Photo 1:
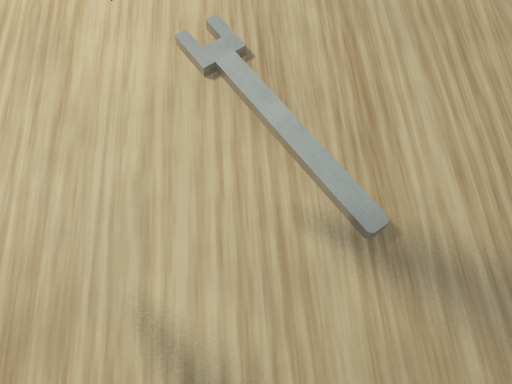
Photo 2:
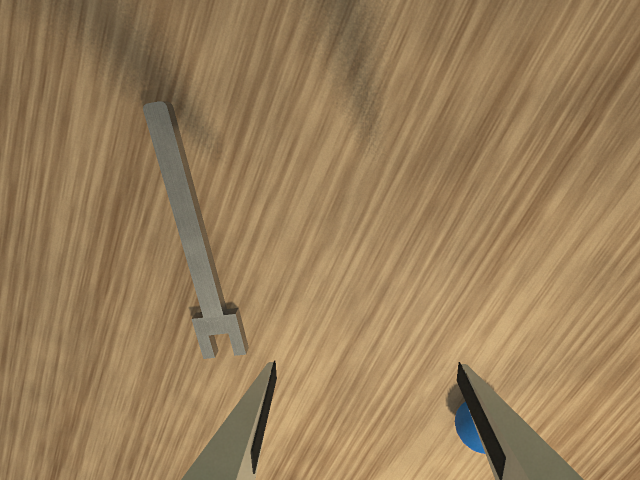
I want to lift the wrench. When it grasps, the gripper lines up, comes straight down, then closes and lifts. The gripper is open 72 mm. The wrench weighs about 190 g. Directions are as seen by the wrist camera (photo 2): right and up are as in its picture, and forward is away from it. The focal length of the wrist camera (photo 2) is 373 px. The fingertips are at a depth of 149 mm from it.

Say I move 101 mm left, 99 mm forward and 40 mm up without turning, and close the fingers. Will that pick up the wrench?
Yes.

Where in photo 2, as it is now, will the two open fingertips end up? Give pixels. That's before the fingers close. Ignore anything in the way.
(143, 258) and (249, 257)

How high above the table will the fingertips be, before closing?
3 mm
